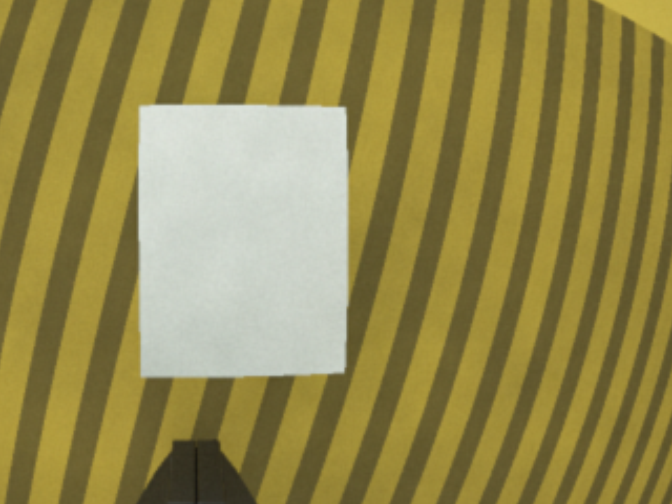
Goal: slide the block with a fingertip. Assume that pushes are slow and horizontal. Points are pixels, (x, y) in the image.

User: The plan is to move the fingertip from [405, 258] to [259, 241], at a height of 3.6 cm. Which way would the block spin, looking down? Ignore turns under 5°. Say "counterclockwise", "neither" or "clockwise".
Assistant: neither
